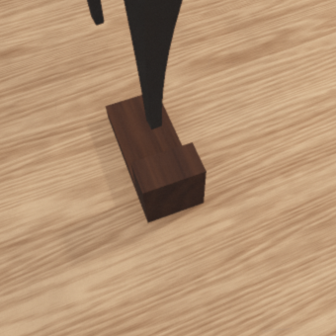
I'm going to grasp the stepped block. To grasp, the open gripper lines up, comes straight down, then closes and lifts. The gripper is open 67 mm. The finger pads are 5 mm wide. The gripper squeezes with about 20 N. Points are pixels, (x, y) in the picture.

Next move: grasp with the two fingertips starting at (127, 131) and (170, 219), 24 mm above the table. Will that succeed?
Yes.
